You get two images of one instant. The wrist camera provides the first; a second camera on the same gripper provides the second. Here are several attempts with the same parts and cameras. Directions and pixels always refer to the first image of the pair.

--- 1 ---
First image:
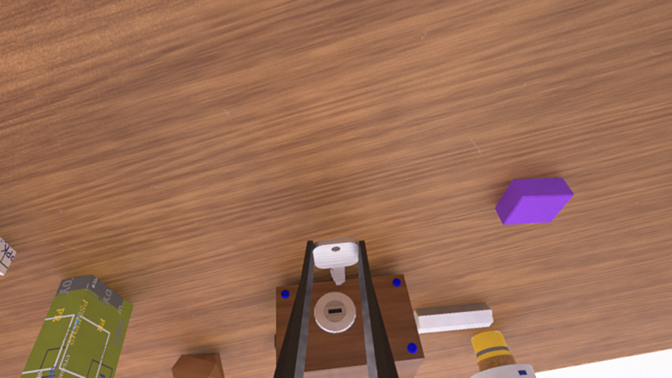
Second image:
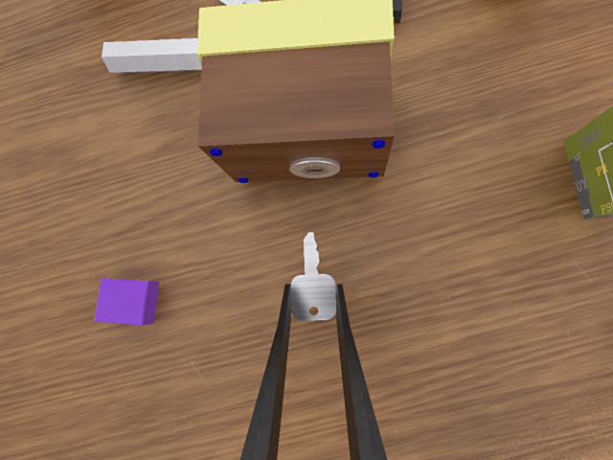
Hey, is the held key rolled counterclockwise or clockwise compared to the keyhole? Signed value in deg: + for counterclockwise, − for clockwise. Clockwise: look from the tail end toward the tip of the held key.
0

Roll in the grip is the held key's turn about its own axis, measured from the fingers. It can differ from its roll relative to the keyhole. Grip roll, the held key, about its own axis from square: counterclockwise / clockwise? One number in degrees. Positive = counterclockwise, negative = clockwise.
+6

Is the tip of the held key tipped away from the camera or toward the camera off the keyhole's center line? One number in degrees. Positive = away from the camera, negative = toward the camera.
0

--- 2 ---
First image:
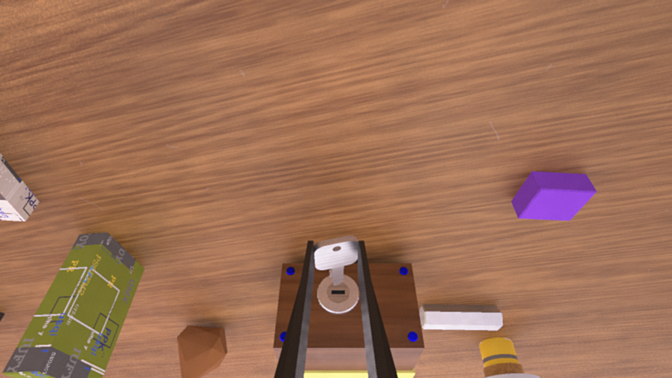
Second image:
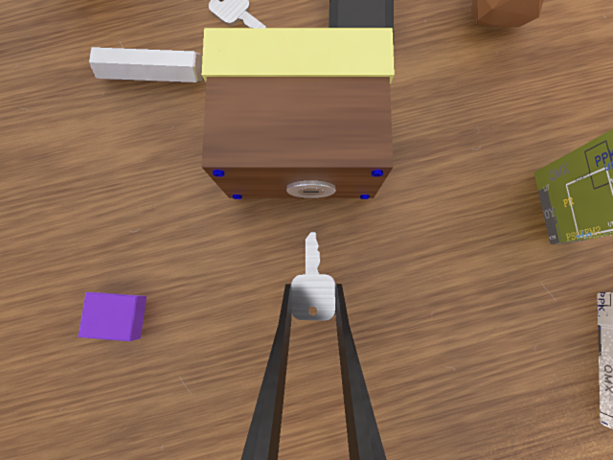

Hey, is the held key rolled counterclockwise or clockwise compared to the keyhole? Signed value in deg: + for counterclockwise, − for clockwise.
+13

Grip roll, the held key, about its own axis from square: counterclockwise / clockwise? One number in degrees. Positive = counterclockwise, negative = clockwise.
+13

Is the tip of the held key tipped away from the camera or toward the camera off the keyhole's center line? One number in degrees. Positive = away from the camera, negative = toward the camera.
0
